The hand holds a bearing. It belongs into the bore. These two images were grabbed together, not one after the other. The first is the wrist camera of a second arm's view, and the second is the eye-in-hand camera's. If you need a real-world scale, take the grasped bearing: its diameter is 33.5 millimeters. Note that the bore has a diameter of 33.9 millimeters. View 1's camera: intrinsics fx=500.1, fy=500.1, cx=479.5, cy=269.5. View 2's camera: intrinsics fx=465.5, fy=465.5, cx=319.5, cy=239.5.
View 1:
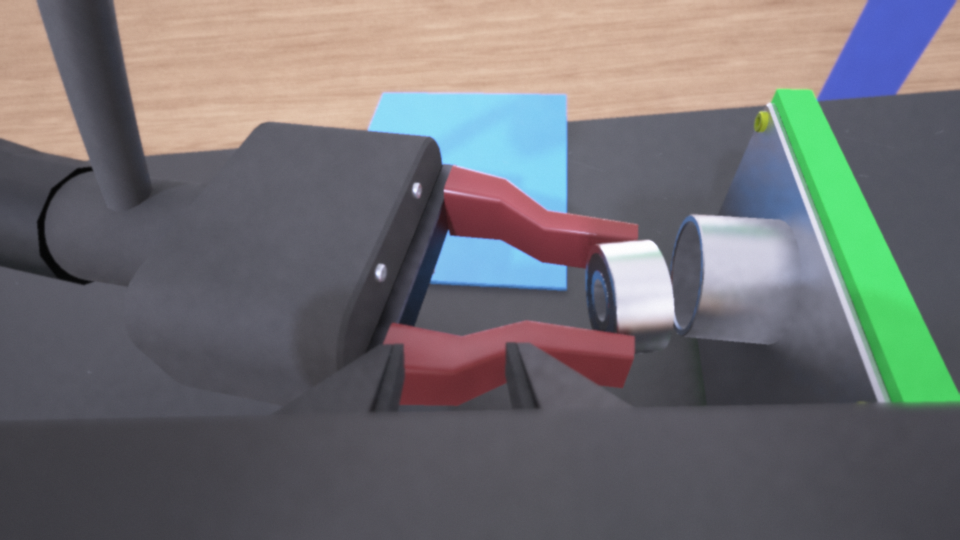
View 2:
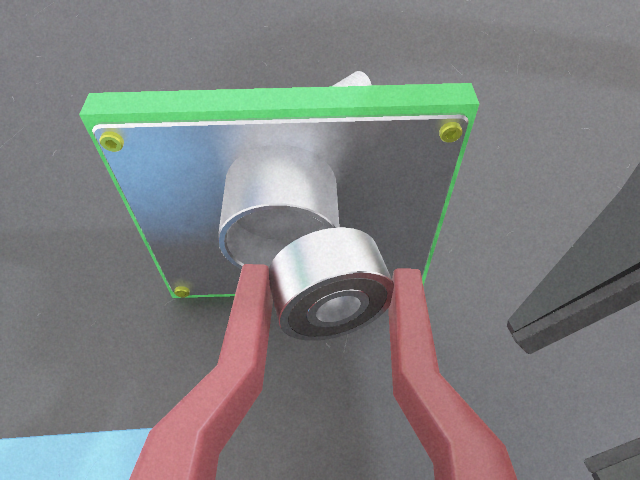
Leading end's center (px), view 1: (649, 295)
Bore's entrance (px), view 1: (684, 275)
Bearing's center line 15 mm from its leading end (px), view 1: (600, 300)
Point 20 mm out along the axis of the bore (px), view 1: (620, 270)
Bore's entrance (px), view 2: (279, 245)
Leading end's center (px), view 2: (323, 266)
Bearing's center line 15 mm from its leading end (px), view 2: (338, 308)
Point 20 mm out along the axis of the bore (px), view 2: (278, 299)
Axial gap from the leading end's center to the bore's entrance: 12.7 mm
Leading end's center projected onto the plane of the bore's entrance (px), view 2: (322, 232)
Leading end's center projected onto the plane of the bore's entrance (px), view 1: (694, 298)
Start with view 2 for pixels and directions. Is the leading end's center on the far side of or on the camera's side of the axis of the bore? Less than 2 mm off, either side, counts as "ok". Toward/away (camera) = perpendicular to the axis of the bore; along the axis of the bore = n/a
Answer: Camera's side
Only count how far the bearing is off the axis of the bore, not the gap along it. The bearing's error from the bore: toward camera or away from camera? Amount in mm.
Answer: Toward camera, 6.5 mm.
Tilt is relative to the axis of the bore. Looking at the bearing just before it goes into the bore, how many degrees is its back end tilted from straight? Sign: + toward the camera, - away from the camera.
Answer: +2°
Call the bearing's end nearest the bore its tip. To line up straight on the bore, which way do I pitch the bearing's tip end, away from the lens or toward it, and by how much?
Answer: Toward the lens, 2°
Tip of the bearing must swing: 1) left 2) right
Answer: 2
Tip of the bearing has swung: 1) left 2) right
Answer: 1
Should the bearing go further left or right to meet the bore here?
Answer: left
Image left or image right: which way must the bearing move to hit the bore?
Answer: Image left
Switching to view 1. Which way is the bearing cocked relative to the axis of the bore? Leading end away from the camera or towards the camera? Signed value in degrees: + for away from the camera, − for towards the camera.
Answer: 10
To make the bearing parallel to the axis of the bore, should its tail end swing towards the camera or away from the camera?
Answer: Away
